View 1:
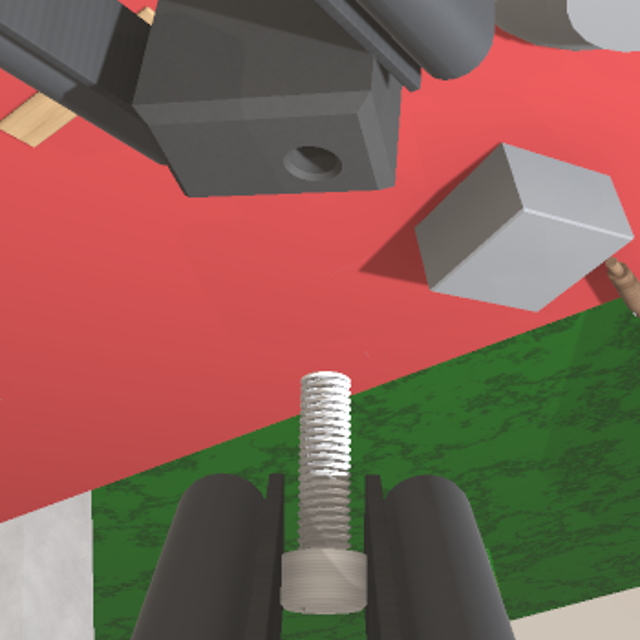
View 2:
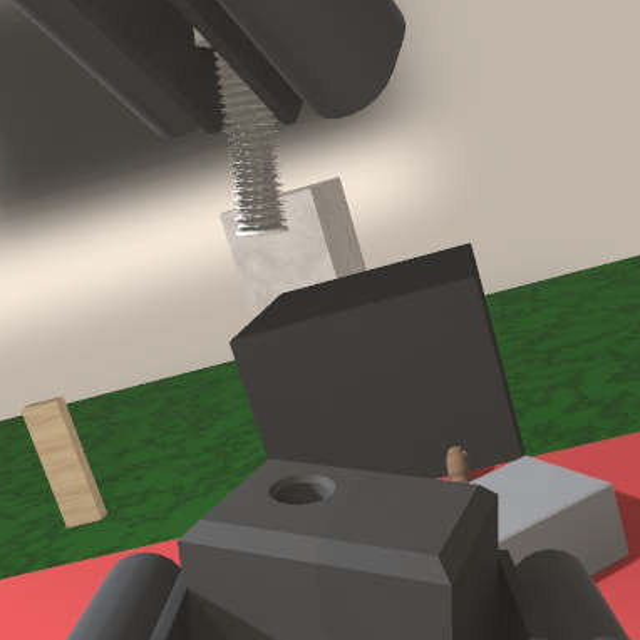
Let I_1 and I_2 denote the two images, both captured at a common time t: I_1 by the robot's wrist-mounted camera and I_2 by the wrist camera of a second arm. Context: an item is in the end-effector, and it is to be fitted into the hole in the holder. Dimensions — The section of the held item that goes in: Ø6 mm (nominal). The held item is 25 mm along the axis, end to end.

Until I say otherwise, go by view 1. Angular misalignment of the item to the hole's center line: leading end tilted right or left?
Left

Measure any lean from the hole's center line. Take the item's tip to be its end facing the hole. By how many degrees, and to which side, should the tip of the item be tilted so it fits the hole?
5° to the right

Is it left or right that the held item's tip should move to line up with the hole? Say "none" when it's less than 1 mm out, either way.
Left

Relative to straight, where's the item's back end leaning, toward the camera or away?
It's leaning away from the camera.

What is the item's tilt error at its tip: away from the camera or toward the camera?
The tip is off by 2° toward the camera.

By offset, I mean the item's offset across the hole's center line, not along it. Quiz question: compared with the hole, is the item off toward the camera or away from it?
Away from it

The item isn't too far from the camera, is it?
Yes, it is.
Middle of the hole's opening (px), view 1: (312, 164)
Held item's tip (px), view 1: (325, 379)
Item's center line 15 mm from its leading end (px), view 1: (324, 508)
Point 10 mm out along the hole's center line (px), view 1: (304, 228)
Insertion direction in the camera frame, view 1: [0.09, -0.86, 0.50]
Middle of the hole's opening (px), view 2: (302, 488)
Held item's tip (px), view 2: (262, 233)
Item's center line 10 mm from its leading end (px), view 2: (252, 140)
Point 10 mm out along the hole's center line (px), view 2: (296, 408)
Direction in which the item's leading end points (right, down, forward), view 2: [0.09, 0.97, 0.22]
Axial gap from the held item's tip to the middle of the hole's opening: 29.3 mm
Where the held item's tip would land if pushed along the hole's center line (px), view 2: (282, 474)
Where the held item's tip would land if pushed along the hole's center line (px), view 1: (346, 175)

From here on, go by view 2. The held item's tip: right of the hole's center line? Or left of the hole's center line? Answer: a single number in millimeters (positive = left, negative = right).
+2.2

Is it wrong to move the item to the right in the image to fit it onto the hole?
No

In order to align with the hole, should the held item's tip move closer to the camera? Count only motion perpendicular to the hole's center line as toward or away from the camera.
Yes

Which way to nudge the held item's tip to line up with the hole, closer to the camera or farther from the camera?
Closer
